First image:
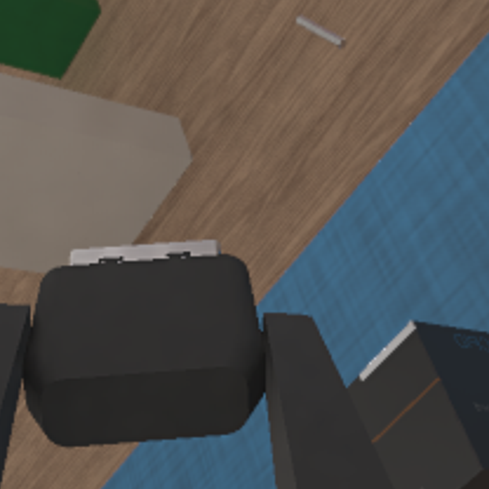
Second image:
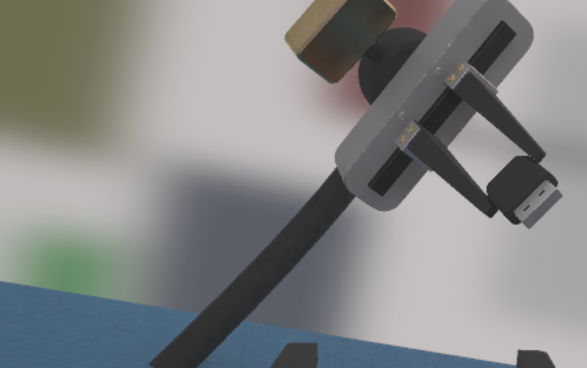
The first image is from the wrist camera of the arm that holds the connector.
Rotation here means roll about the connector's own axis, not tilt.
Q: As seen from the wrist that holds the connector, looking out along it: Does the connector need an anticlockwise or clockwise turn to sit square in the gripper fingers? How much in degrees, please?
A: clockwise, 6 degrees
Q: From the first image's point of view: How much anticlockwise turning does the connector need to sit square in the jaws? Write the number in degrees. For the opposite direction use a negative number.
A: -6
